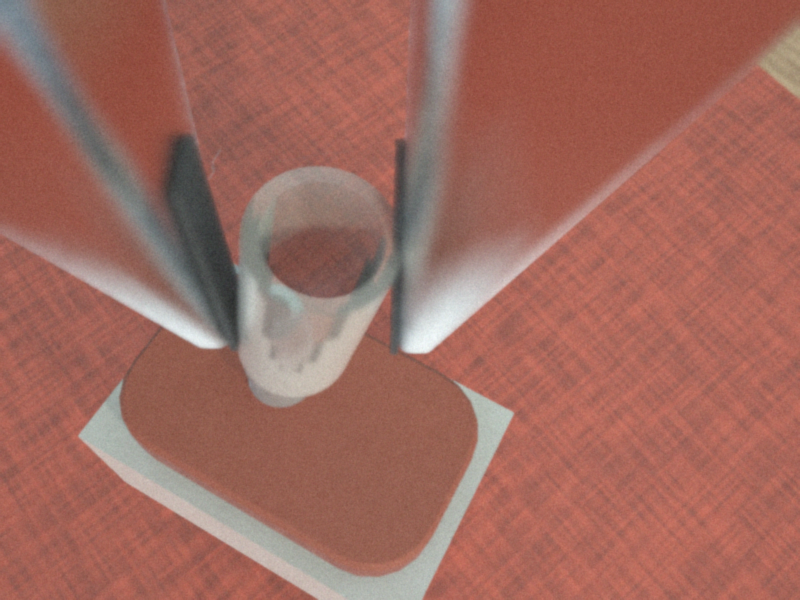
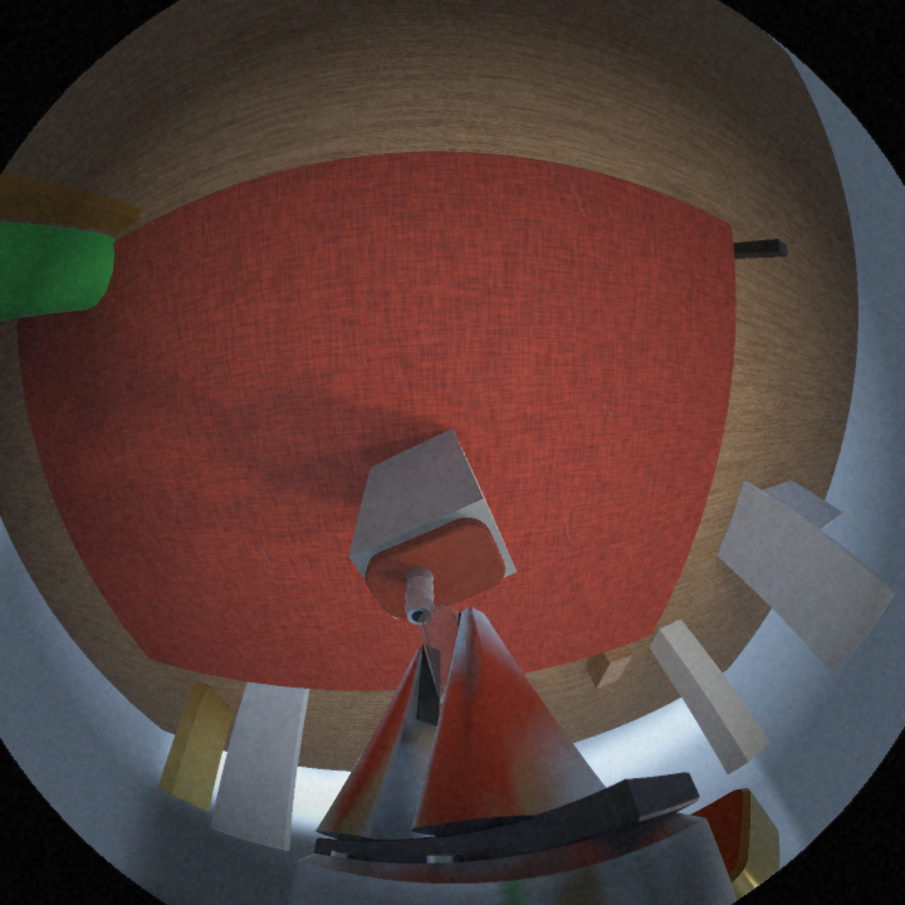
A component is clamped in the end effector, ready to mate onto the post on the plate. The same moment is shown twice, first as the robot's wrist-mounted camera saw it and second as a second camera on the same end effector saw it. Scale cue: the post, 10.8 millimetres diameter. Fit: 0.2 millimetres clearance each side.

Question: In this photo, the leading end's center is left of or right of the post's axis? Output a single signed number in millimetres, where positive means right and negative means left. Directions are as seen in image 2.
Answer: 6.4

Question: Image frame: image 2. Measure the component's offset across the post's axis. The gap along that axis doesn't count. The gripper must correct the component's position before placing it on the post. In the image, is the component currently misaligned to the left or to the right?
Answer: To the right

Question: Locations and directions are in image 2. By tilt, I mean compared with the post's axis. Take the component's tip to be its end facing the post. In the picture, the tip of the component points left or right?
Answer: left

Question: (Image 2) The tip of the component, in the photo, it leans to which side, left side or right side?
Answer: left

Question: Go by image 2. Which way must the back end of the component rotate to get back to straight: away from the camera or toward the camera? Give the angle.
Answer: Away from the camera, 2°

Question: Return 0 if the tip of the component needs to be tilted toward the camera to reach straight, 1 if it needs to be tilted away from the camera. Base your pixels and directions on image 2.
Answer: 0
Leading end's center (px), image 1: [294, 342]
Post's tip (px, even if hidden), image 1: [270, 311]
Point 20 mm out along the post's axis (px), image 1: [256, 230]
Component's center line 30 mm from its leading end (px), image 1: [320, 249]
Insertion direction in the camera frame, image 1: [-0.07, 0.46, 0.89]
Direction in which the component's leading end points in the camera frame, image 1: [-0.20, 0.33, 0.92]
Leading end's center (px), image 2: [438, 620]
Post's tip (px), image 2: [419, 616]
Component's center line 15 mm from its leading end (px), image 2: [449, 651]
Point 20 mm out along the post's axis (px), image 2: [419, 661]
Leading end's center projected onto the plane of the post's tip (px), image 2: [438, 616]
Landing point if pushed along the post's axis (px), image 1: [295, 348]
